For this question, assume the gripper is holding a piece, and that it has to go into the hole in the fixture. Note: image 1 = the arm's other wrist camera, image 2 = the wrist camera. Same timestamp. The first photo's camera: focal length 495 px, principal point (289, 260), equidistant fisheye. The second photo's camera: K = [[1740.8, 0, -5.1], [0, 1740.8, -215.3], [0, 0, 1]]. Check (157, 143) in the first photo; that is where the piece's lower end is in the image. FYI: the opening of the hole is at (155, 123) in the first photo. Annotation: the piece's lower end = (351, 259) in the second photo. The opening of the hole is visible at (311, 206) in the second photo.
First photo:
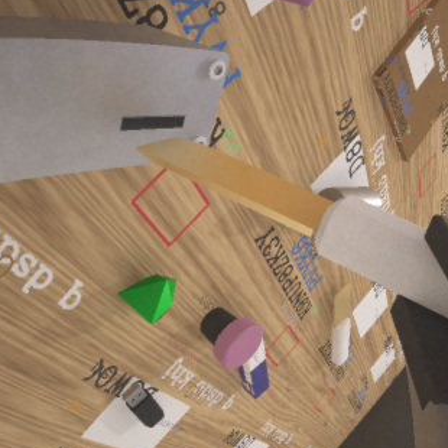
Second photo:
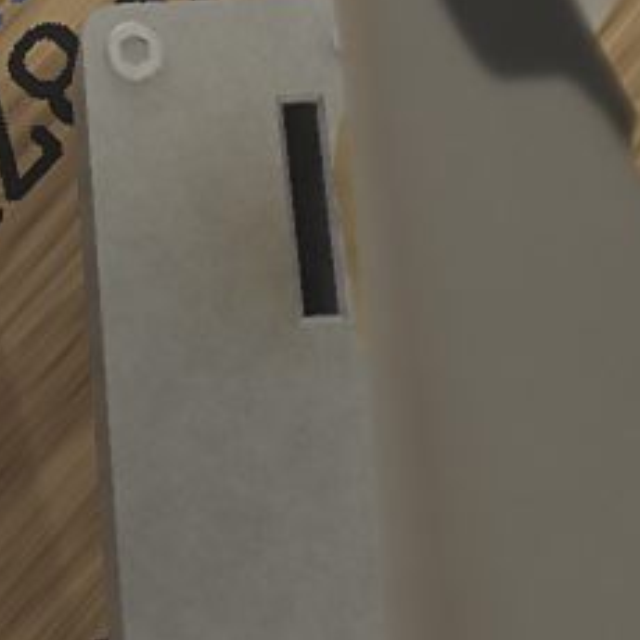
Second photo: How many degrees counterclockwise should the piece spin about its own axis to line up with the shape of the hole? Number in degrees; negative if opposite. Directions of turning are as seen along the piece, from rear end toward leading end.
0
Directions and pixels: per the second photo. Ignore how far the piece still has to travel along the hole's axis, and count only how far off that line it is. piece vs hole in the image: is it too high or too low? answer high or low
low
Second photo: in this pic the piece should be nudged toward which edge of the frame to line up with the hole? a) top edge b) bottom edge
a
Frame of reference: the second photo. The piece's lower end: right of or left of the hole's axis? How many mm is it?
2.0 mm right
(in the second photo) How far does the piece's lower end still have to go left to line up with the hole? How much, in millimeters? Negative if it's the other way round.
2.0
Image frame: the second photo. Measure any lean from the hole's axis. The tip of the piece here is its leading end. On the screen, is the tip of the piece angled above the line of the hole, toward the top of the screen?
No
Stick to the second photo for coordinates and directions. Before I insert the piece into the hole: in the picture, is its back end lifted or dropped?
Lifted
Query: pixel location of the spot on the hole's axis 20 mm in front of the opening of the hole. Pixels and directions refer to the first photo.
(197, 148)
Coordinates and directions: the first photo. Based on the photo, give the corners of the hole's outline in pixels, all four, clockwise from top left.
(123, 119), (186, 117), (184, 128), (121, 131)
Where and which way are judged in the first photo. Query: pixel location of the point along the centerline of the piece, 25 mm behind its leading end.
(234, 177)
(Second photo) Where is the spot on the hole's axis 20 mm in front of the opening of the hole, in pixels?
(344, 193)
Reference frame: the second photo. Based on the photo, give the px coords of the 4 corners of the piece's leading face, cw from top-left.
(332, 176), (341, 176), (370, 347), (360, 347)
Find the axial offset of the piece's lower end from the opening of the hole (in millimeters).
10.3
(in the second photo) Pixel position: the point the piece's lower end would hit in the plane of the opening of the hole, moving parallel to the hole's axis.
(333, 262)
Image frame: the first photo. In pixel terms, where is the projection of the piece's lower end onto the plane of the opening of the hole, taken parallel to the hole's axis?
(137, 130)
